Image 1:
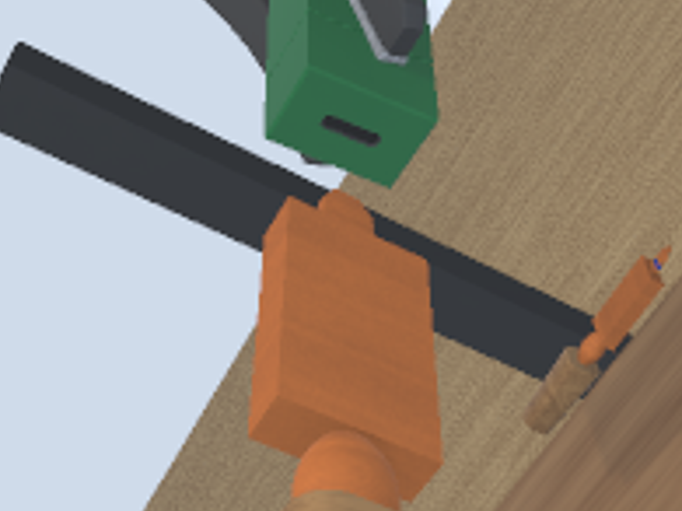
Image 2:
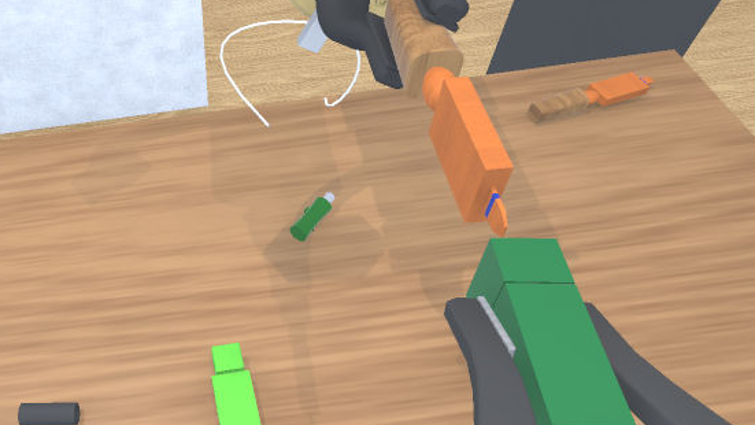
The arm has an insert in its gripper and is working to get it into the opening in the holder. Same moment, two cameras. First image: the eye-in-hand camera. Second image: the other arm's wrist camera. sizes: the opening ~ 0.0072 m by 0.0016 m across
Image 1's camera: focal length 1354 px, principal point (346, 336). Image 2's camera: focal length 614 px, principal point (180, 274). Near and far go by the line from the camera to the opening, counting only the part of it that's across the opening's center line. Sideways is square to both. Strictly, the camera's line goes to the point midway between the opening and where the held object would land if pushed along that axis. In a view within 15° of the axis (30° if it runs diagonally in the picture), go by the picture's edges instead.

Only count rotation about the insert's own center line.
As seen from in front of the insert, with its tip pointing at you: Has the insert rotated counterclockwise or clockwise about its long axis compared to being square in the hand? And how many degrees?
counterclockwise, 29.1 deg
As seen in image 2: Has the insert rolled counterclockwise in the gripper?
yes
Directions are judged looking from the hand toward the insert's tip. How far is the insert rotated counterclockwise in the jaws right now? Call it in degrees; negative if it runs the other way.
-29.1
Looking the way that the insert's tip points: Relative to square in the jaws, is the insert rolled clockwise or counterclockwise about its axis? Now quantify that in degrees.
clockwise, 29.1 deg
